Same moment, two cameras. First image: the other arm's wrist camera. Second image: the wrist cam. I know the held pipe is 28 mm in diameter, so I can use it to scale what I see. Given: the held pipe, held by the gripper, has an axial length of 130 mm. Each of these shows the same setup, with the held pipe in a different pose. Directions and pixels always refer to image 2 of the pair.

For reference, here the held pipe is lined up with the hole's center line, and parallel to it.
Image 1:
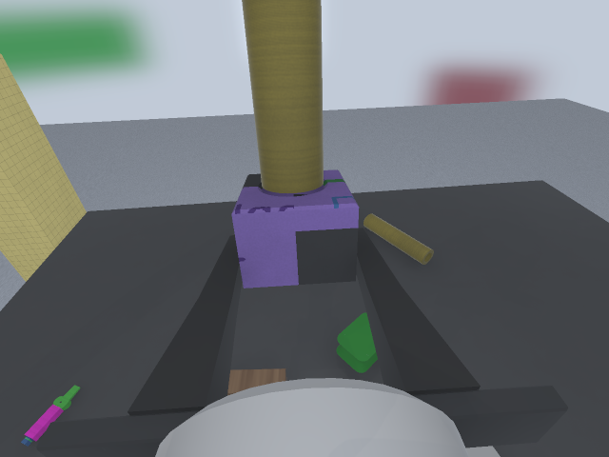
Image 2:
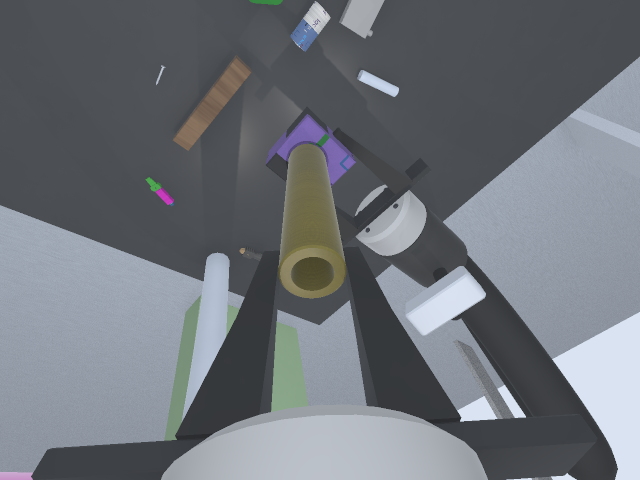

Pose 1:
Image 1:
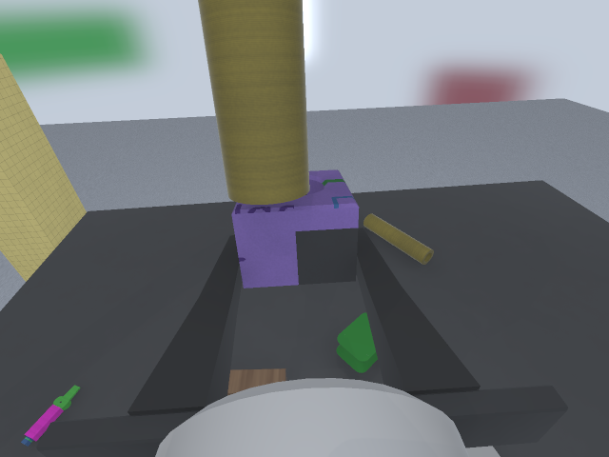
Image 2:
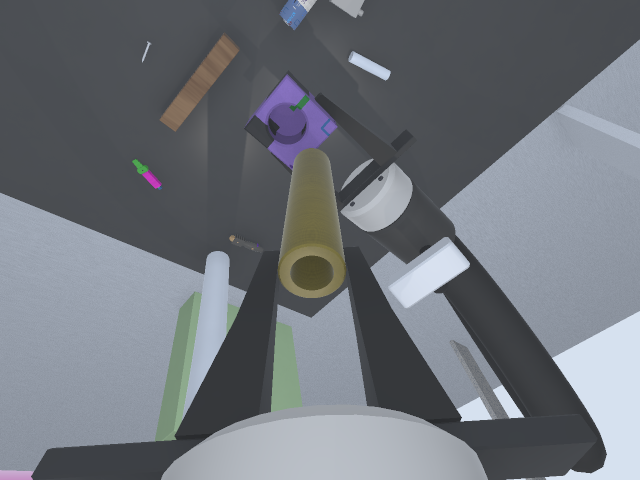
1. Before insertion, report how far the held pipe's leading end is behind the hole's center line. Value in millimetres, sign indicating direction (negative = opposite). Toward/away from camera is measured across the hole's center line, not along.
+27.2
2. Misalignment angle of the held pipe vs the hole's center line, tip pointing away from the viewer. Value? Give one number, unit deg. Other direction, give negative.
+1
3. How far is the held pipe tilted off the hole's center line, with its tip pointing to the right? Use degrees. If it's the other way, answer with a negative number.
+2
